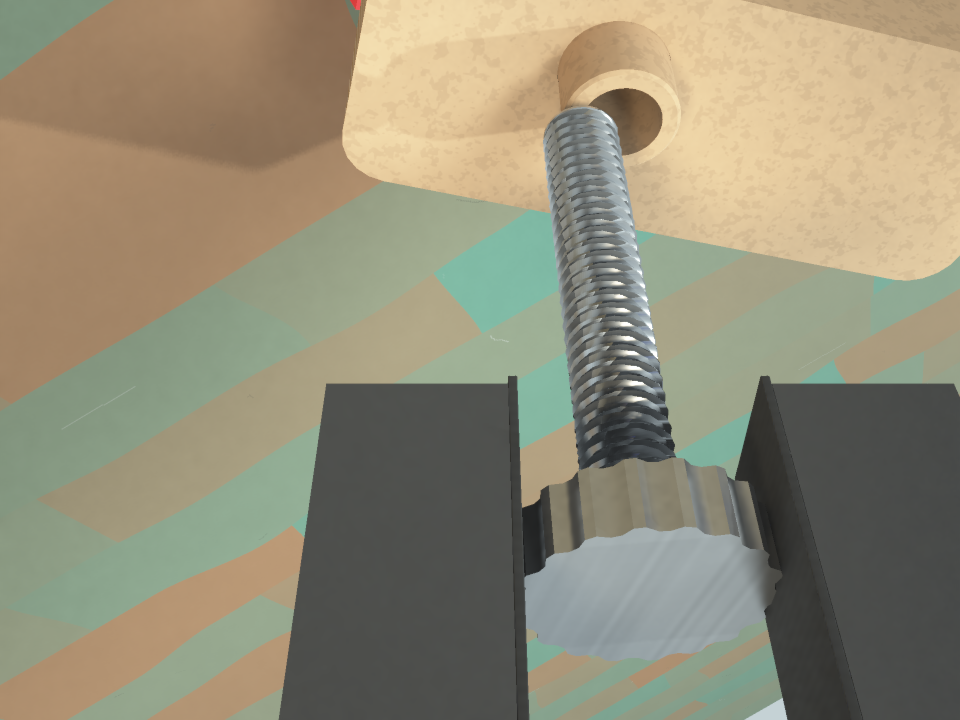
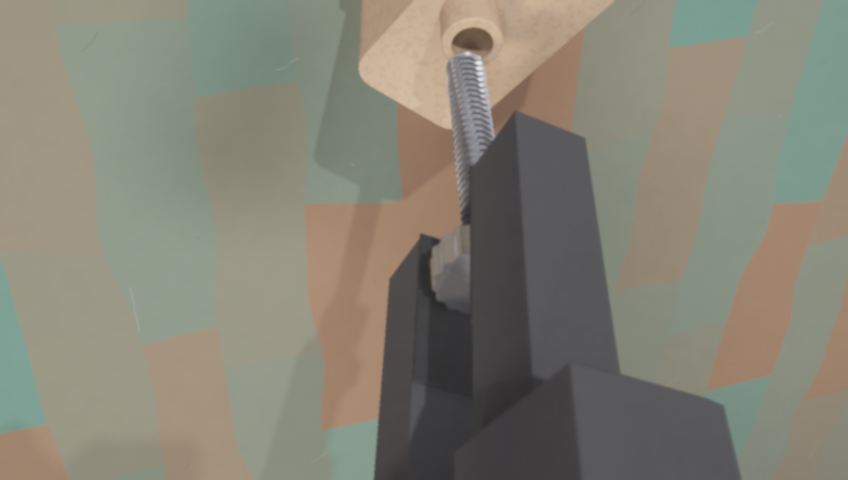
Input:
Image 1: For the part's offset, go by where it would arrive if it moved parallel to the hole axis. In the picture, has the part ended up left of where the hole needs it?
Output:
Yes
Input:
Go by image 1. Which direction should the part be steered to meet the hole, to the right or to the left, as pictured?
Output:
It should be steered to the right.
